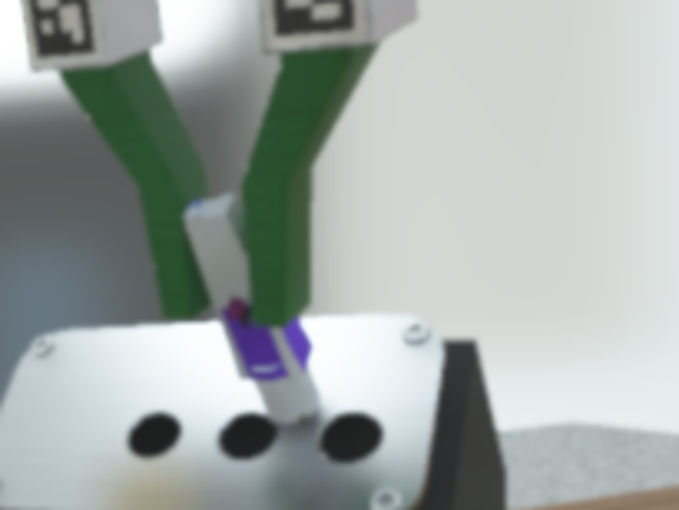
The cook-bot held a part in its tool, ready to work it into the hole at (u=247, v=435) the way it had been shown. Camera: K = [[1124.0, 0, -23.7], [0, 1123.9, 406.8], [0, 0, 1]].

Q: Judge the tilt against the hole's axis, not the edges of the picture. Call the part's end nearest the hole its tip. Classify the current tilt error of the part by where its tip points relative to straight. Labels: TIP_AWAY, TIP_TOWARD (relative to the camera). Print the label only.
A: TIP_TOWARD
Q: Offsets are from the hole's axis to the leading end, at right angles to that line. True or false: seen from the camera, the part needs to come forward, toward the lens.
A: True
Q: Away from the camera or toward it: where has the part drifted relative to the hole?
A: Away from it
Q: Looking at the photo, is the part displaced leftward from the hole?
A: No
